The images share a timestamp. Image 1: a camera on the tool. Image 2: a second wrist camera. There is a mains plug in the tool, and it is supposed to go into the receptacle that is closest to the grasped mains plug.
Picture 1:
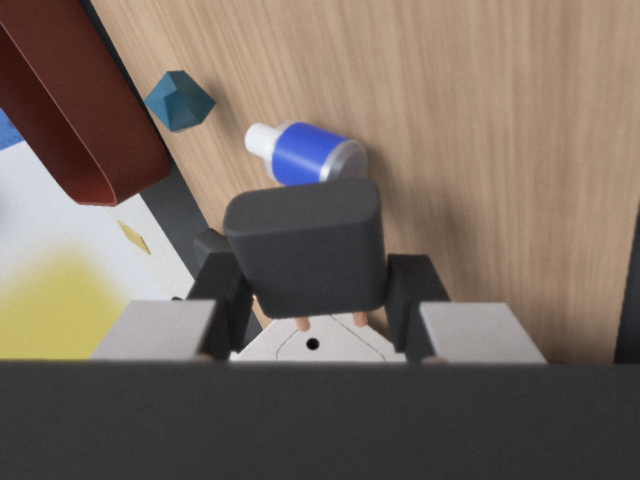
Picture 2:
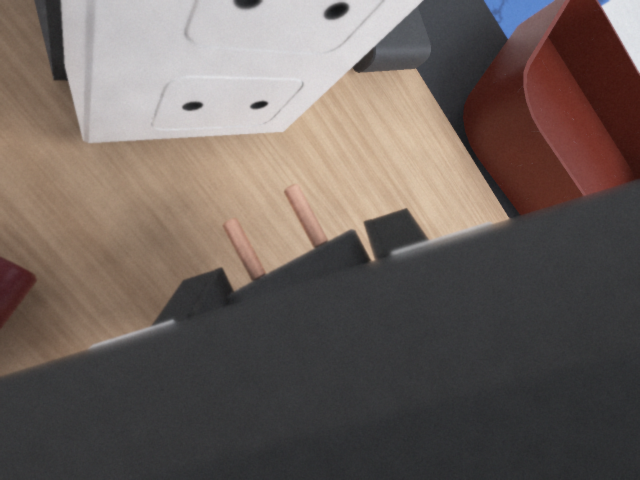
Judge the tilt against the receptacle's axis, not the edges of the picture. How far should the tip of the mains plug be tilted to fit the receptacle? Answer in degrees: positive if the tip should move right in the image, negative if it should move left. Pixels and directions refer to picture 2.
+13°

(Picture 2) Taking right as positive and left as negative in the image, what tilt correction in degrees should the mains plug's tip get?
13°

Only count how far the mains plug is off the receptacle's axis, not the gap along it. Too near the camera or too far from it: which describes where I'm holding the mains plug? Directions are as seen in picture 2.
Too near the camera.

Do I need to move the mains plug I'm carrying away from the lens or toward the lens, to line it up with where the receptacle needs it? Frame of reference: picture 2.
I need to move it away from the lens.

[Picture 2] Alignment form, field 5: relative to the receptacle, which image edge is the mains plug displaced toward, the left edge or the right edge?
Right edge

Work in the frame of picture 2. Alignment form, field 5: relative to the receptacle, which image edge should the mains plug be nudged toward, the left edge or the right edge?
Left edge

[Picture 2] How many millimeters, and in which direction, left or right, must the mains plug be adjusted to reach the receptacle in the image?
1.5 mm, left
